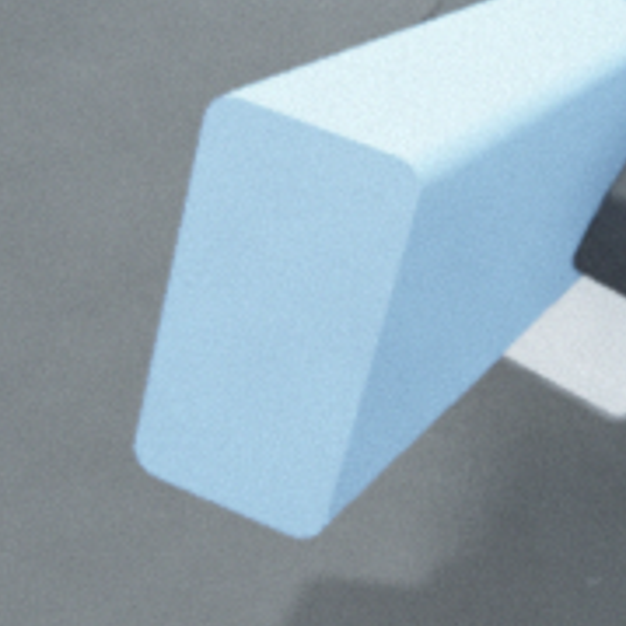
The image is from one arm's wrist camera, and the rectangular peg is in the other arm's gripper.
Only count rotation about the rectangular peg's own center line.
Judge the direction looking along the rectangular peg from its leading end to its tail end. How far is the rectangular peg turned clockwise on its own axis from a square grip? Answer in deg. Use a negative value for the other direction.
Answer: -9

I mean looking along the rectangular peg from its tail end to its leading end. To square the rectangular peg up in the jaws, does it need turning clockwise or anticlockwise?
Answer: Anticlockwise
